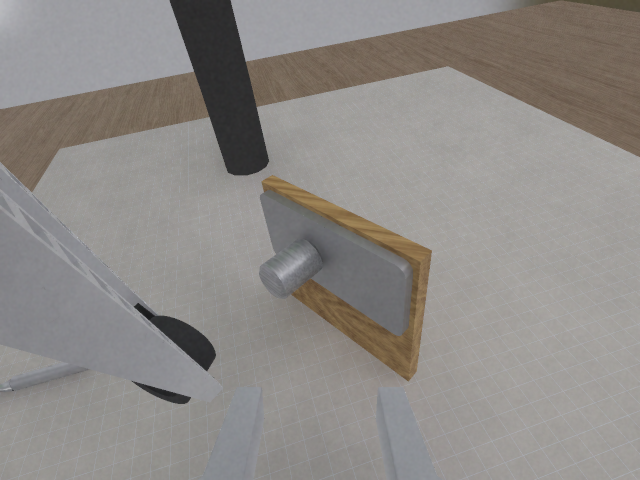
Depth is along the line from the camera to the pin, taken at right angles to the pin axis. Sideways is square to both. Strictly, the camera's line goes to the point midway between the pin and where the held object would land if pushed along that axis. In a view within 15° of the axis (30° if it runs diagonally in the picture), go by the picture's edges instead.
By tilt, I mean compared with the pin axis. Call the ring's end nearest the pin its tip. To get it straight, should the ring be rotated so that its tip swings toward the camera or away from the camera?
Toward the camera
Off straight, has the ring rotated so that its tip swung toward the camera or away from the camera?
Away from the camera
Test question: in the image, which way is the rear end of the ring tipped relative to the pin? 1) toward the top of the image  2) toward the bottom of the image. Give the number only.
2
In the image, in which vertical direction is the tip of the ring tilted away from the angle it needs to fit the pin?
Up
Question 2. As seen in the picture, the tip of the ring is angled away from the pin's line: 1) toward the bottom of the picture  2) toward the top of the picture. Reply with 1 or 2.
2
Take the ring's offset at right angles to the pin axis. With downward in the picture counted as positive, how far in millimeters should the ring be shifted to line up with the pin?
+3.8 mm
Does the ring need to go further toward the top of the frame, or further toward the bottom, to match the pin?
Further toward the bottom
